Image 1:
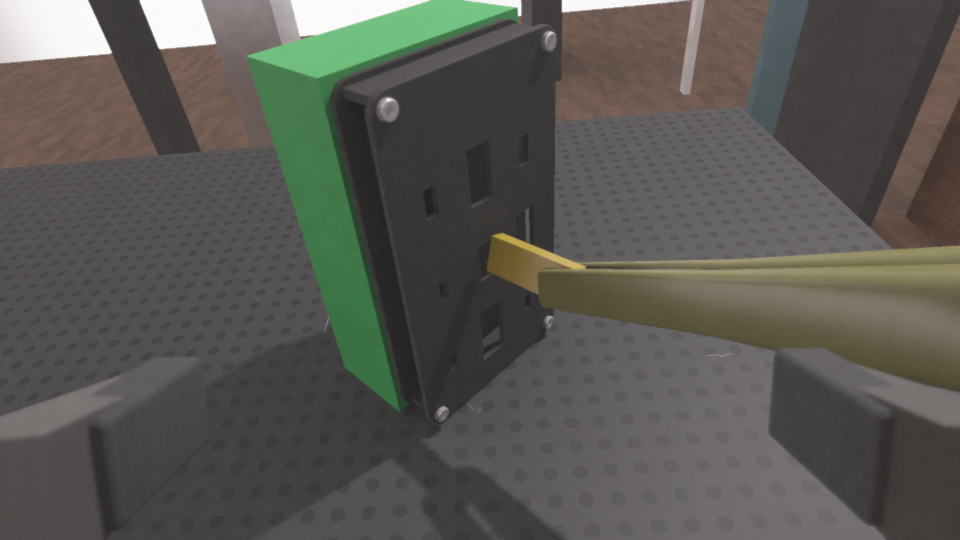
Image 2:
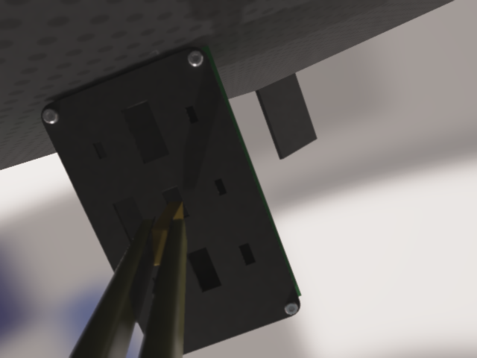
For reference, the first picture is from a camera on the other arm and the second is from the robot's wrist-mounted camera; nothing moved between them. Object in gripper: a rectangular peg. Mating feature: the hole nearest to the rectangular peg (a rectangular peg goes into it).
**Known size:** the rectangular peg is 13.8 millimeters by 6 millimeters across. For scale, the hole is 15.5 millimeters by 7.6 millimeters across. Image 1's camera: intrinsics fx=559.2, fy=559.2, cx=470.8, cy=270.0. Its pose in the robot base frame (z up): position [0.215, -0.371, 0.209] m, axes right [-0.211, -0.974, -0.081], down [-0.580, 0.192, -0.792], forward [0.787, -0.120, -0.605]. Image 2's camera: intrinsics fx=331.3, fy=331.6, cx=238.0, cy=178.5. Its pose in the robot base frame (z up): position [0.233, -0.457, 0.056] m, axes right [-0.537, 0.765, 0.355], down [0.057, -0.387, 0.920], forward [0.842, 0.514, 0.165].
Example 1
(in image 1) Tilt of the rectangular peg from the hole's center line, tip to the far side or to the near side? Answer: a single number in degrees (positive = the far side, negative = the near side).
1
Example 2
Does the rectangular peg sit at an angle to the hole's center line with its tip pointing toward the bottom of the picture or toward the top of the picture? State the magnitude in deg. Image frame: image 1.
2 degrees down
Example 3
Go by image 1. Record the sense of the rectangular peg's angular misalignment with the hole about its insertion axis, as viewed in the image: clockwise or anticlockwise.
clockwise
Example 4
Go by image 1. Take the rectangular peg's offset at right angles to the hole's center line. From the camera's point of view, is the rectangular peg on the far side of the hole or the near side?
The near side
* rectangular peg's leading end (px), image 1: [493, 251]
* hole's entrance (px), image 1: [487, 260]
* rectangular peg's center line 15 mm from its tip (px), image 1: [525, 265]
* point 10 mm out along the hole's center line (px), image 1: [507, 270]
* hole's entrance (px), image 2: [175, 203]
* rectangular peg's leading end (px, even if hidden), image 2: [177, 215]
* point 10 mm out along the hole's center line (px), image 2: [172, 209]
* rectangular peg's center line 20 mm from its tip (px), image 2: [169, 230]
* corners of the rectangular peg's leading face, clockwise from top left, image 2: [170, 202], [181, 202], [183, 228], [172, 228]
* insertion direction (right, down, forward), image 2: [-0.02, -0.17, 0.99]
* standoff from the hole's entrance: 3 mm
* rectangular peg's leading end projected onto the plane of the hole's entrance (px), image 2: [177, 213]
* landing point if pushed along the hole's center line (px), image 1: [487, 248]
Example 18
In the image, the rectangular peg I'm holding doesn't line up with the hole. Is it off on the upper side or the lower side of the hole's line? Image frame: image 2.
lower
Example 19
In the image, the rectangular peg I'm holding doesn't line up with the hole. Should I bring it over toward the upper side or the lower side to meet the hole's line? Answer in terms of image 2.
upper
